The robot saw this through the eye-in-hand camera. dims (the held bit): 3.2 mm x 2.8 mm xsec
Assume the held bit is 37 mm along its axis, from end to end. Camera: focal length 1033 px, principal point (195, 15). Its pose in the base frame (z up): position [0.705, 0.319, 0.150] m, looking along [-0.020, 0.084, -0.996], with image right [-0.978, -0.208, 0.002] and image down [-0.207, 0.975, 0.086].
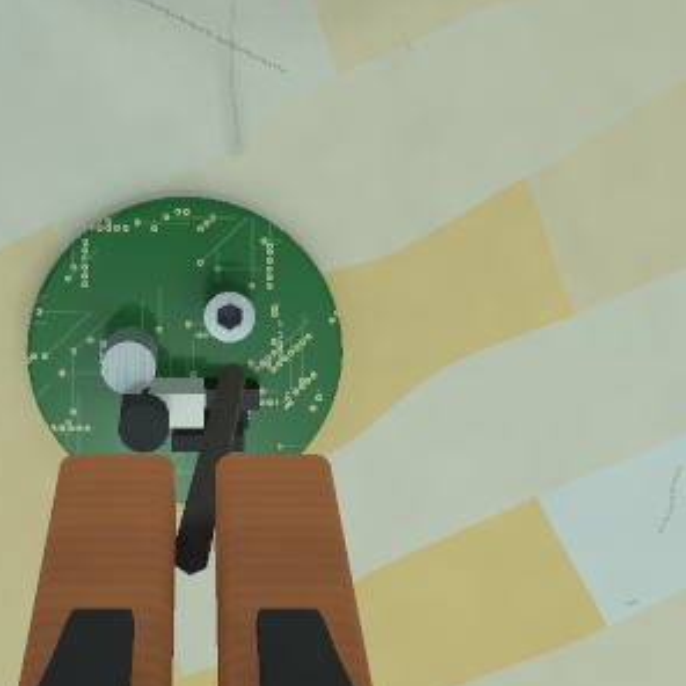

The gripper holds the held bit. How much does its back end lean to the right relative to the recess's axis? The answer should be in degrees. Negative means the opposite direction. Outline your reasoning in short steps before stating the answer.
Leading end at (233, 374)
30 mm back along its center line: (200, 512)
If it were straight, that would be at (246, 518)
The difference has a component of 45.1 px to the left
At about 11.08 px/mm, that's 45.1 / 11.08 = 4.1 mm
Its back end leans asin(4.1 / 30) = 8° that way, so its leading end points to the right
So: -8

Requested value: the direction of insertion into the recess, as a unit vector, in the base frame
[0.00, 0.00, -1.00]

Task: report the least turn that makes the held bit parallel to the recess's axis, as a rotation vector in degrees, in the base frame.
[1, -8, 0]

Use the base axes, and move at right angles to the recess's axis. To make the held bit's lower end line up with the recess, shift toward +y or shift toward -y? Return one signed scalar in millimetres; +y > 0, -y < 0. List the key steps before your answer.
Move to the right ≈ 0.2 mm, along [-0.96, -0.30, 0.00]
Move away from the viewer ≈ 2.3 mm, along [-0.30, 0.96, 0.00]
y: 0.2 × -0.3 + 2.3 × 0.96 = 2.1 mm
So: 2.1

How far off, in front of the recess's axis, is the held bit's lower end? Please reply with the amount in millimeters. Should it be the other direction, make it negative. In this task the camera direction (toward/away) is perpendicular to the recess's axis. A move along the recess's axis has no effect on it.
2.3

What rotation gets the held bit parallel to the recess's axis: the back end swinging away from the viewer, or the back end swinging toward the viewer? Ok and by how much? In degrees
1 deg away

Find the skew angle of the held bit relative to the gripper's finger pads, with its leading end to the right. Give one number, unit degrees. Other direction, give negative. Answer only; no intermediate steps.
8

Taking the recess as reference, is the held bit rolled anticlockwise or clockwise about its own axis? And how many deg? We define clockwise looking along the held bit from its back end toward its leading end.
1 deg anticlockwise

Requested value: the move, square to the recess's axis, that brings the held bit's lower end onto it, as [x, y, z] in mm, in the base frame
[-0.8, 2.1, 0.0]

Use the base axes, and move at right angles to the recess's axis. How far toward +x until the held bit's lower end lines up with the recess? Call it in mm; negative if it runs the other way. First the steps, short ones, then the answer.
Move to the right ≈ 0.2 mm, along [-0.96, -0.30, 0.00]
Move away from the viewer ≈ 2.3 mm, along [-0.30, 0.96, 0.00]
x: 0.2 × -0.96 + 2.3 × -0.3 = -0.9 mm
So: -0.9
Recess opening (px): (229, 317)
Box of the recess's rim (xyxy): [218, 304, 241, 329]
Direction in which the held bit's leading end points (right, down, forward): [0.14, -0.07, 0.99]
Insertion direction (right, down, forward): [0.00, -0.09, 1.00]
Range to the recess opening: 15.4 cm
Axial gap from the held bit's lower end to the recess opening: 24.1 mm
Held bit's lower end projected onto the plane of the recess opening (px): (227, 301)
